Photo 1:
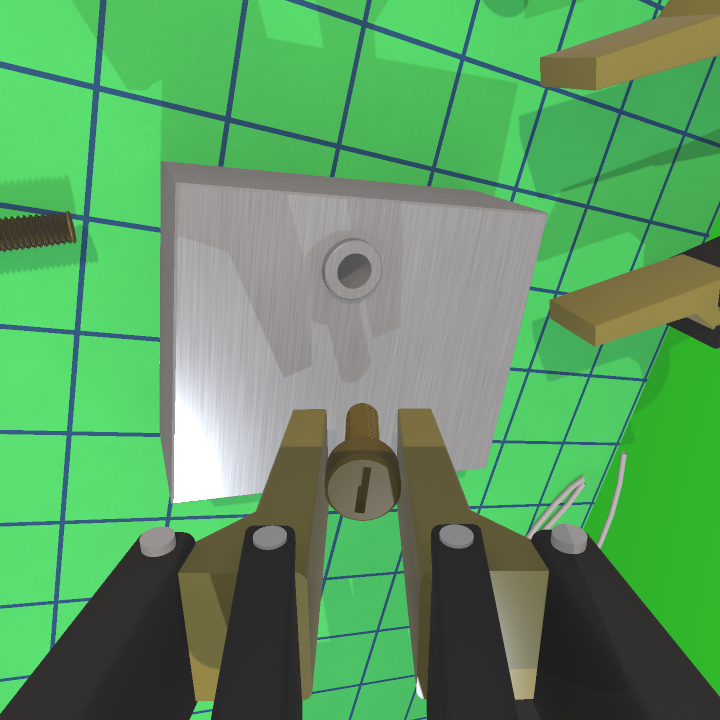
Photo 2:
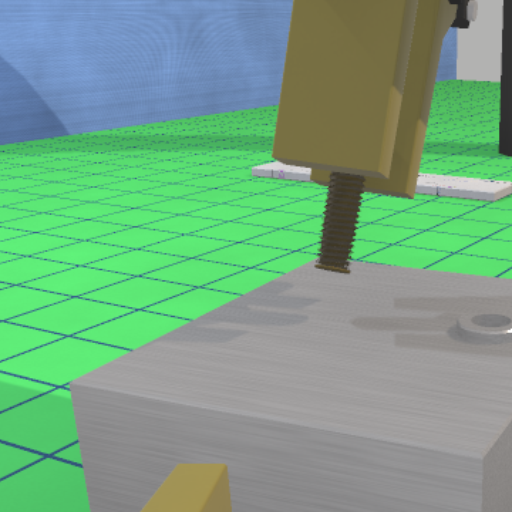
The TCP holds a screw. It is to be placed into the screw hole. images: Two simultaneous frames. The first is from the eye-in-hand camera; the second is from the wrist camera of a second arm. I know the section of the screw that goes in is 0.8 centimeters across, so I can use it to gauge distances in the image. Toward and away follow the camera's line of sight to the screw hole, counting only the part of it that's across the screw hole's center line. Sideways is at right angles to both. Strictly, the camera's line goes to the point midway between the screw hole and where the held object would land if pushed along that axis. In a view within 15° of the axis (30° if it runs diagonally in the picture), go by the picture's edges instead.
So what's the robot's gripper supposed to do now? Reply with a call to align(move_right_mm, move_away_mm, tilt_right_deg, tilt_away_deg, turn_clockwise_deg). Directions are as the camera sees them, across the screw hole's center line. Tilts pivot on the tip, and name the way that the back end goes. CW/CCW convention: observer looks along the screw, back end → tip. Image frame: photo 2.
align(33.1, -10.0, -10, -19, 0)
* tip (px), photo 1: [362, 416]
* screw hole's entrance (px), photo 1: [354, 271]
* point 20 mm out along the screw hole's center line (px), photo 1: [389, 298]
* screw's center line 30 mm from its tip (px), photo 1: [362, 482]
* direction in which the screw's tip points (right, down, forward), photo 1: [0.00, -0.35, 0.94]
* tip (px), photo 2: [332, 270]
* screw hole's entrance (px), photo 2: [491, 320]
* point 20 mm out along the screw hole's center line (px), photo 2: [493, 224]
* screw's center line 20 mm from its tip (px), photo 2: [347, 176]
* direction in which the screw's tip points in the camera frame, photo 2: [-0.17, 0.98, 0.06]
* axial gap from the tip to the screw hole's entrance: 7.8 mm
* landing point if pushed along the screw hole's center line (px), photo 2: [333, 305]
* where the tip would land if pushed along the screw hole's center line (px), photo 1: [351, 402]
